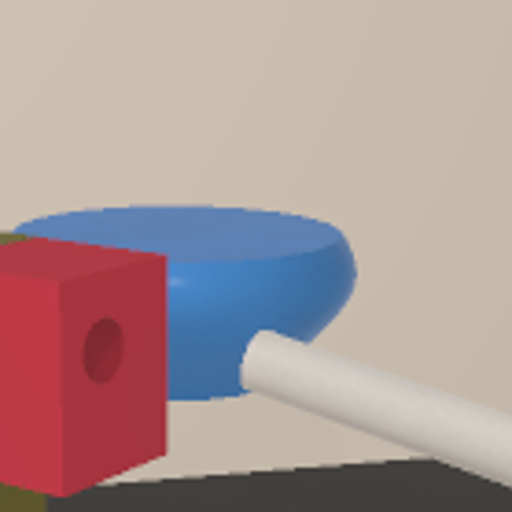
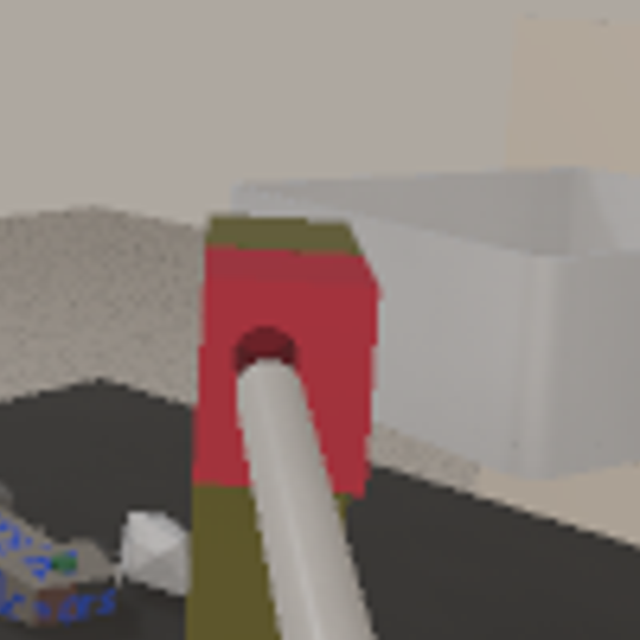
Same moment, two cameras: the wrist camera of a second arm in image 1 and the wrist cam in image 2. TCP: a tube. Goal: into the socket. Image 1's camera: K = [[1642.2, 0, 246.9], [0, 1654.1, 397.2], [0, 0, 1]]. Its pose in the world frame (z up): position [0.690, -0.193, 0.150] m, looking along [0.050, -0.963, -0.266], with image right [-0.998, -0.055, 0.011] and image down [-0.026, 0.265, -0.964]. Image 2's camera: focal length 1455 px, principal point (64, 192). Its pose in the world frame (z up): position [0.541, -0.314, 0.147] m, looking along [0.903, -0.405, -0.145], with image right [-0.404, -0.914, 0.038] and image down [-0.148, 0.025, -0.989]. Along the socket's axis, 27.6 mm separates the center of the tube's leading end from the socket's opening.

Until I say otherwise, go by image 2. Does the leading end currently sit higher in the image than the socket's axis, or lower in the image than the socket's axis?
Higher

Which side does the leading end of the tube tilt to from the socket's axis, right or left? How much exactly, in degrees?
5 degrees left

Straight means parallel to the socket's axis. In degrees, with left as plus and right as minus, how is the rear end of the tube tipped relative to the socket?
-5°

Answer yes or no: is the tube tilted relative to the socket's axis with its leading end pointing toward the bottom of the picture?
No

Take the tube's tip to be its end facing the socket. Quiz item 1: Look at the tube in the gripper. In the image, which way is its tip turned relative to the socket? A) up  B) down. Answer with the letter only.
A
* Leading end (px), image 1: (256, 359)
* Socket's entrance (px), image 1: (103, 350)
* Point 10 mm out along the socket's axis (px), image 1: (157, 360)
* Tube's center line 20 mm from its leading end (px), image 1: (384, 405)
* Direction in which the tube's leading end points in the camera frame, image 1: [-0.86, -0.32, 0.39]
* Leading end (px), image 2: (268, 390)
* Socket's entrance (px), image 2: (265, 358)
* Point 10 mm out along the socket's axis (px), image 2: (267, 376)
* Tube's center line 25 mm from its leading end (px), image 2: (291, 490)
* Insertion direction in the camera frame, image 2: [0.11, -0.14, 0.98]
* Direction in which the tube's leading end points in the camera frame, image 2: [0.02, -0.33, 0.94]
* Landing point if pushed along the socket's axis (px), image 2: (263, 340)
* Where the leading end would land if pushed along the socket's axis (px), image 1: (101, 333)

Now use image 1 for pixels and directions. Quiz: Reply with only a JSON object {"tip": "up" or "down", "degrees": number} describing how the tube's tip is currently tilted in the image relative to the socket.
{"tip": "up", "degrees": 9}

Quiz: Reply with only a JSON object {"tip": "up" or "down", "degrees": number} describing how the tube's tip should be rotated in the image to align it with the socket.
{"tip": "down", "degrees": 9}
